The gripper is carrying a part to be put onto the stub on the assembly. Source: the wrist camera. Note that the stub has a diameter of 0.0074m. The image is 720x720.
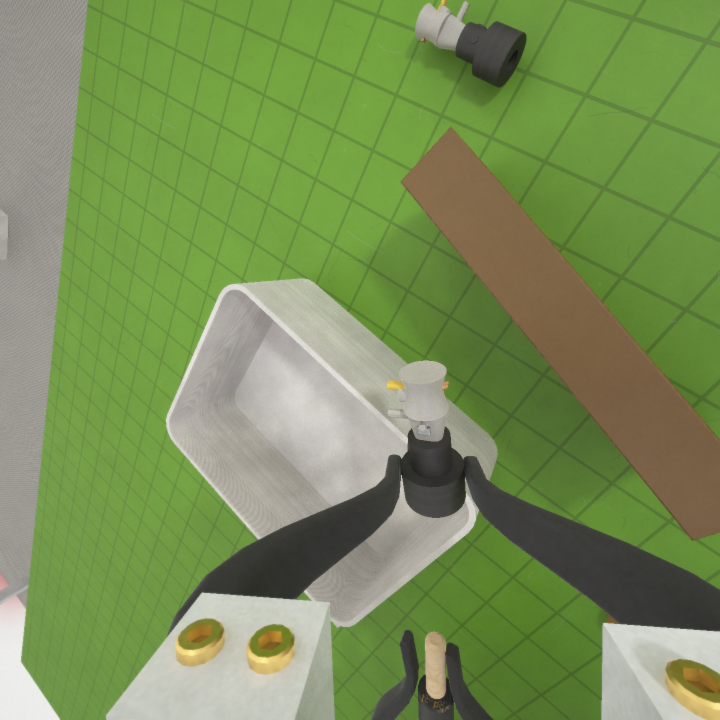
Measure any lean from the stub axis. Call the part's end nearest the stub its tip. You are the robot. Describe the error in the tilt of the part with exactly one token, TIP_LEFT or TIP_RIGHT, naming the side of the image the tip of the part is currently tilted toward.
TIP_RIGHT
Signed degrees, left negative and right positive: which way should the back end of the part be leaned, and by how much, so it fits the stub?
+3.9°
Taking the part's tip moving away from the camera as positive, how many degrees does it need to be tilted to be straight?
-7.0°
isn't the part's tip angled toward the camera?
no
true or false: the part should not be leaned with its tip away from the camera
true
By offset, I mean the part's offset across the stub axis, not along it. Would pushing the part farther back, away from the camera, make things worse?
Yes
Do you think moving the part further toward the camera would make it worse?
No
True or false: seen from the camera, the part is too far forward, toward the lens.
False
